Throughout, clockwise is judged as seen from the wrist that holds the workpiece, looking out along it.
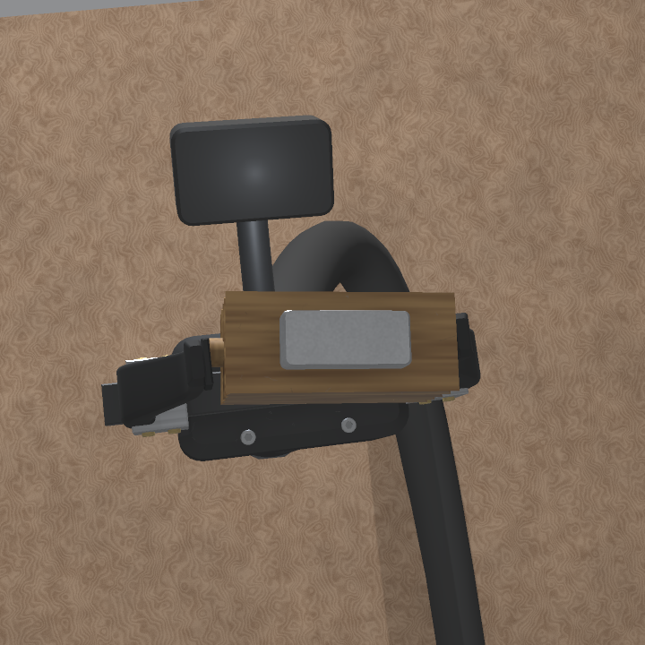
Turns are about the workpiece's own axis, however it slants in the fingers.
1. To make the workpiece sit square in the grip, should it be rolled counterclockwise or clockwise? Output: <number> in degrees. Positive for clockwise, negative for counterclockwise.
+6

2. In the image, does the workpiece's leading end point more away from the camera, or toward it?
Toward

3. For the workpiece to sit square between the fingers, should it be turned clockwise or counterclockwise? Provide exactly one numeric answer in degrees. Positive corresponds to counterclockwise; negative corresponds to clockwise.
-6
